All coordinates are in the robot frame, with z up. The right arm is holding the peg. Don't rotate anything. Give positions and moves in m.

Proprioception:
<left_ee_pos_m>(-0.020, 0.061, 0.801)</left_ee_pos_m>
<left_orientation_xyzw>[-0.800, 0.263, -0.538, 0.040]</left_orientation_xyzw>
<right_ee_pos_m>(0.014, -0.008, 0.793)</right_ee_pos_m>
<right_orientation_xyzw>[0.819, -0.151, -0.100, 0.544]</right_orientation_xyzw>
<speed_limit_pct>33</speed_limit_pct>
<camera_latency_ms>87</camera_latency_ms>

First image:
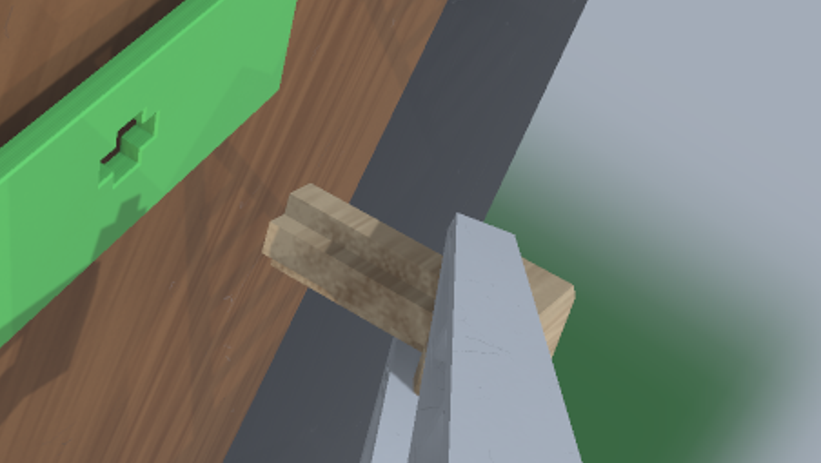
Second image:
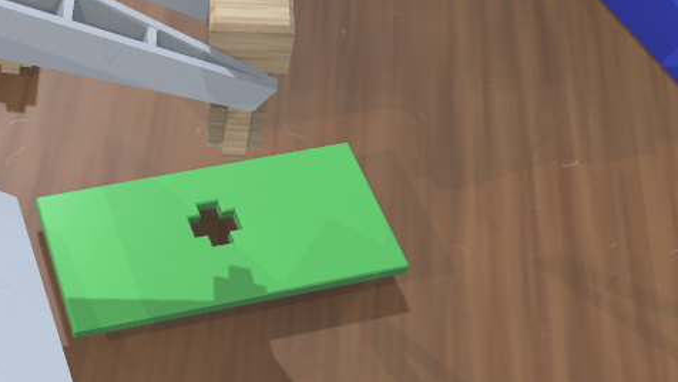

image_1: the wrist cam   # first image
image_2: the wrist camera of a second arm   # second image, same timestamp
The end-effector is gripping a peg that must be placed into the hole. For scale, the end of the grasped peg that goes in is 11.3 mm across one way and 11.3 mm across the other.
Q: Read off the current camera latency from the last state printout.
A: 87 ms
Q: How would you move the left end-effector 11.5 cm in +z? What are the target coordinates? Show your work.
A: Now at (-0.020, 0.061, 0.801)
Move by (0.000, 0.000, 0.115)
x: -0.020 + 0.000 = -0.020
y: 0.061 + 0.000 = 0.061
z: 0.801 + 0.115 = 0.916
=> (-0.020, 0.061, 0.916)
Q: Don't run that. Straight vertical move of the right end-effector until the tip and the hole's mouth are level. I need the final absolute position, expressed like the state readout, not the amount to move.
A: (0.014, -0.008, 0.767)
